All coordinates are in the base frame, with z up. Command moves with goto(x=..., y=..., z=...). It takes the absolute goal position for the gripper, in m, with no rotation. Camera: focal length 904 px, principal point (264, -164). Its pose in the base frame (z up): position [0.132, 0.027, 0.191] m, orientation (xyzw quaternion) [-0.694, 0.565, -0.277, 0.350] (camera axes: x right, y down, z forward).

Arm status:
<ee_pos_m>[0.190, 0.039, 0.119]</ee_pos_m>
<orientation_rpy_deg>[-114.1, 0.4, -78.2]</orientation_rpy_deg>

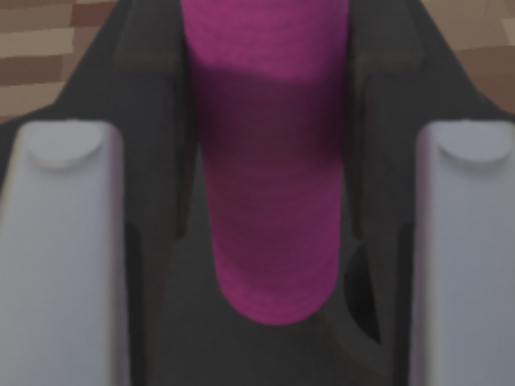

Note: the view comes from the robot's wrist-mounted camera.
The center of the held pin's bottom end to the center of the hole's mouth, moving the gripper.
goto(x=0.193, y=0.024, z=0.115)
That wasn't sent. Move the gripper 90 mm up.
goto(x=0.190, y=0.039, z=0.209)
